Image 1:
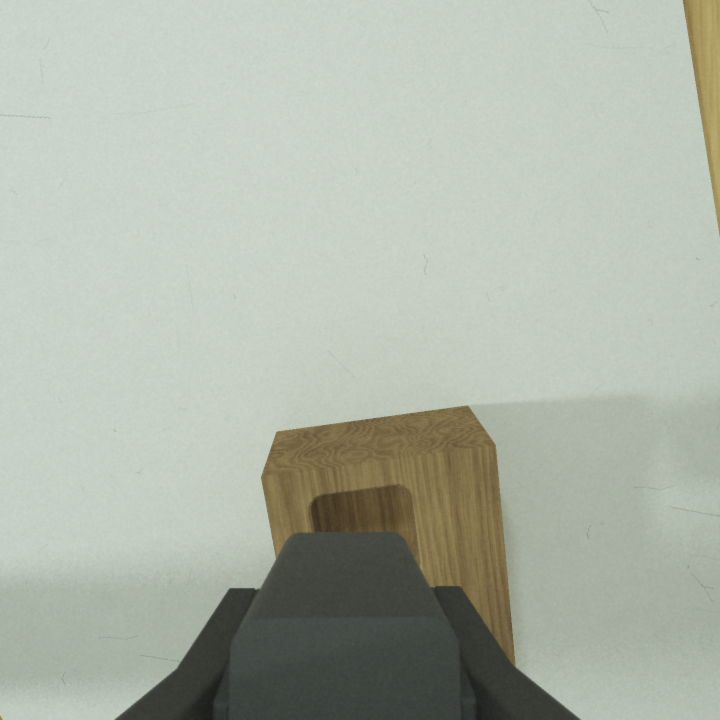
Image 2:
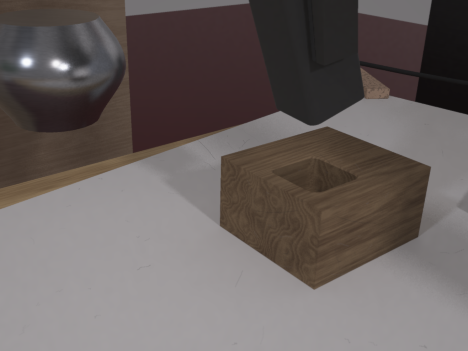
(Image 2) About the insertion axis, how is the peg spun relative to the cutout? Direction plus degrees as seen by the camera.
CW 8°
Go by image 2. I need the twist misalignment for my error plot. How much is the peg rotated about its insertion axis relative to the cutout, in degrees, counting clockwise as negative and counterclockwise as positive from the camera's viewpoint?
-8°
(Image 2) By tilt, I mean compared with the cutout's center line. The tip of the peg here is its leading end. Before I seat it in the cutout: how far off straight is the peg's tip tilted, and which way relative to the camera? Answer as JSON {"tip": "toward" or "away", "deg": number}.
{"tip": "away", "deg": 13}
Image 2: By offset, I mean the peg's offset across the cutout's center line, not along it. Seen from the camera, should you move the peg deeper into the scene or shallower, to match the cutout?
Deeper
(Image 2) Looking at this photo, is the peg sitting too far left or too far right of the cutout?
It's sitting too far left.
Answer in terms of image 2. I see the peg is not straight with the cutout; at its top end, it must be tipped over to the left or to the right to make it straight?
It must be tipped to the right.
